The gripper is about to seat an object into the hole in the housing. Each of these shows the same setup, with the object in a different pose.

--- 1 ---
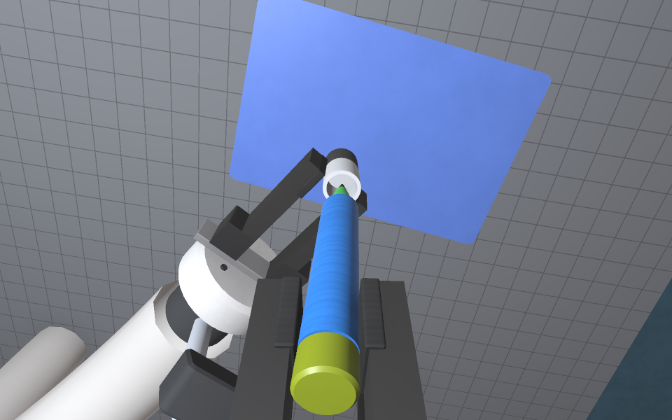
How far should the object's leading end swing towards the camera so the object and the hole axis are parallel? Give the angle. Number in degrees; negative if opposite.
0
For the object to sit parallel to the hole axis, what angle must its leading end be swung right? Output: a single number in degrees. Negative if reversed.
-3
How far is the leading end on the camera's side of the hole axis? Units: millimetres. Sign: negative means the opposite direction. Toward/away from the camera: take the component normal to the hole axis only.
11.6
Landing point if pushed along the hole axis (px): (341, 170)
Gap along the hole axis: 22.7 mm

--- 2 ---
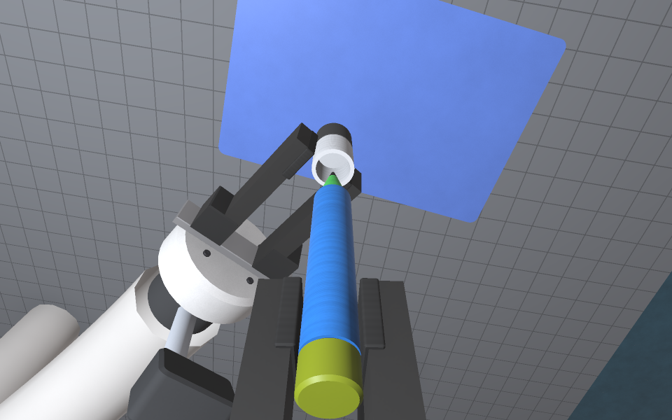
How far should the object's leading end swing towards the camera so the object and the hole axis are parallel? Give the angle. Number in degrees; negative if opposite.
0
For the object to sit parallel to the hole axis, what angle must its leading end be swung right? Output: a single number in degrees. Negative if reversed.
0
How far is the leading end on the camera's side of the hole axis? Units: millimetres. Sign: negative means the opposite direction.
0.0
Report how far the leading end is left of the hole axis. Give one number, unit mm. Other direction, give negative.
0.0
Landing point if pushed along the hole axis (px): (333, 169)
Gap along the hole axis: 5.1 mm

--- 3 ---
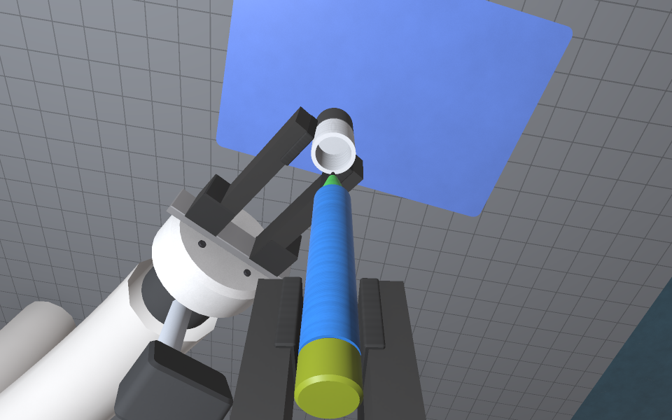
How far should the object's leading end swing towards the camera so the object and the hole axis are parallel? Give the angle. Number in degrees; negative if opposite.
0
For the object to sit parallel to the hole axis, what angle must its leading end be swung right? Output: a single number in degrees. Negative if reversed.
0
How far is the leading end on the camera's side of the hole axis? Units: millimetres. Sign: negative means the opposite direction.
-10.8
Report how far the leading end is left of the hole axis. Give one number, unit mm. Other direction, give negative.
0.1
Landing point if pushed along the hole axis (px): (332, 173)
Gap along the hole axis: 0.2 mm

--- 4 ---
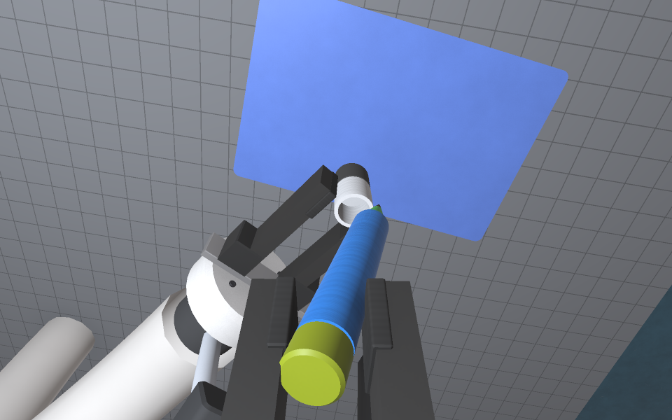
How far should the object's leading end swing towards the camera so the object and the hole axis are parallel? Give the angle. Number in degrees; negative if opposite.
12
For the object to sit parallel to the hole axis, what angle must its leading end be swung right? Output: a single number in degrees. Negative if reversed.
-11
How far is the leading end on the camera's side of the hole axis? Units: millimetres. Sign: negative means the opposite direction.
8.7
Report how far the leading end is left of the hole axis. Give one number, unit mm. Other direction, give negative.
-14.1
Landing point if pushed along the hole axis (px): (376, 195)
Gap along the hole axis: 12.3 mm

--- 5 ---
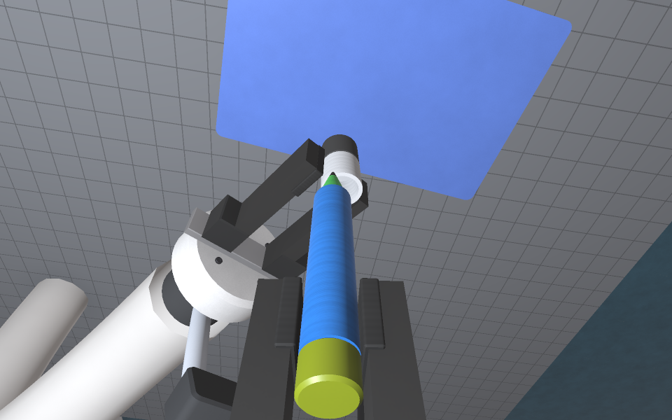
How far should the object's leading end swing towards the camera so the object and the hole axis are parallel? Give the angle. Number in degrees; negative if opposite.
8
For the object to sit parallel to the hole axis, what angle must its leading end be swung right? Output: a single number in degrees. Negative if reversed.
-1
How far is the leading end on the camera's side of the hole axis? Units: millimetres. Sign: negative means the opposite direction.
13.0
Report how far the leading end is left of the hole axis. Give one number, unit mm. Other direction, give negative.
4.3
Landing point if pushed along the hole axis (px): (332, 170)
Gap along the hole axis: 2.4 mm

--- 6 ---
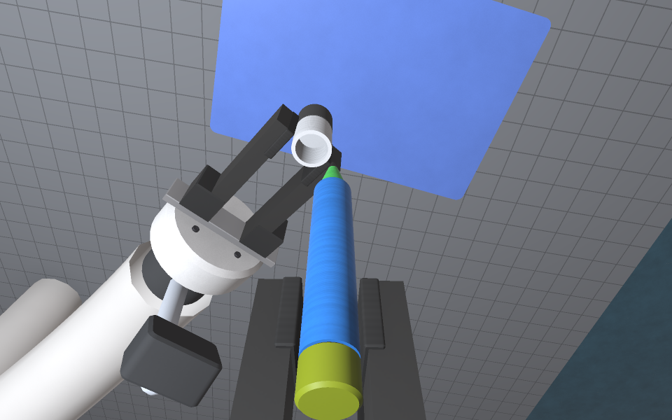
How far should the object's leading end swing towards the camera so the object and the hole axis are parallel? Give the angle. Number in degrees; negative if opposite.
0
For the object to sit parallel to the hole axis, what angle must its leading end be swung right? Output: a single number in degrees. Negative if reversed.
0
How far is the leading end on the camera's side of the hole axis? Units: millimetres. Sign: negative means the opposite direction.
3.0
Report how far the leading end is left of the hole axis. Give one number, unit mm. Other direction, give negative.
-12.2
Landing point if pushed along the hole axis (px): (333, 146)
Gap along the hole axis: 21.1 mm

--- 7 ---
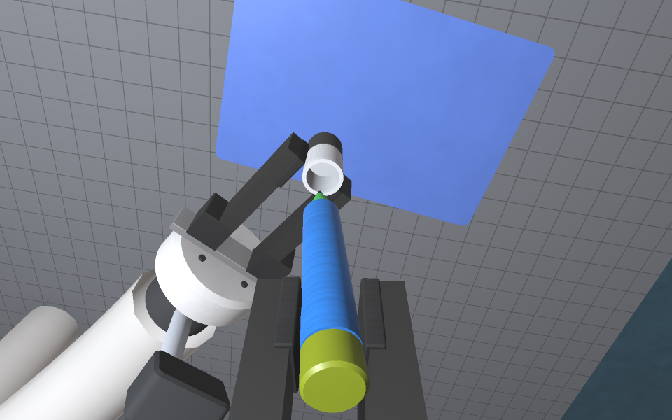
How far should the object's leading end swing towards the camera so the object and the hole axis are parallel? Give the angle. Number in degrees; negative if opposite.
7
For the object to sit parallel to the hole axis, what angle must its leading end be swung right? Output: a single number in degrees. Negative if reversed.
3
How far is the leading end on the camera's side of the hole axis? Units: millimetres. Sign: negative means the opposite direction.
-3.3
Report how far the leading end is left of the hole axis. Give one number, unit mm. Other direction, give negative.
1.1
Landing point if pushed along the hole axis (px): (320, 183)
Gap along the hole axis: 10.9 mm
